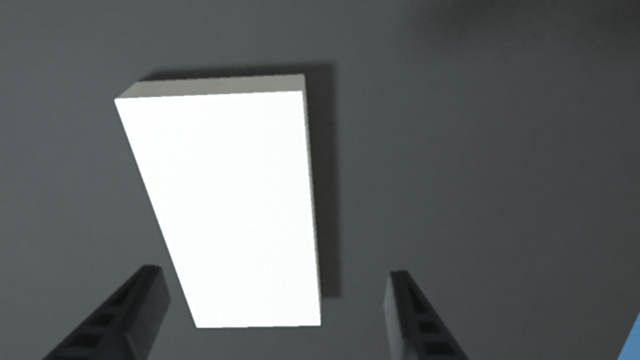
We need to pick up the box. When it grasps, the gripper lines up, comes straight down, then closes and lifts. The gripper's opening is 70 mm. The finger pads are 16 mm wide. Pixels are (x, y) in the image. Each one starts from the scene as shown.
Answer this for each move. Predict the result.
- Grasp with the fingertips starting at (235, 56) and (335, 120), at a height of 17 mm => It slips out as the fingers close.
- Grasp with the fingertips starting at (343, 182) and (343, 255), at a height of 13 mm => The fingers miss it, and close on air.
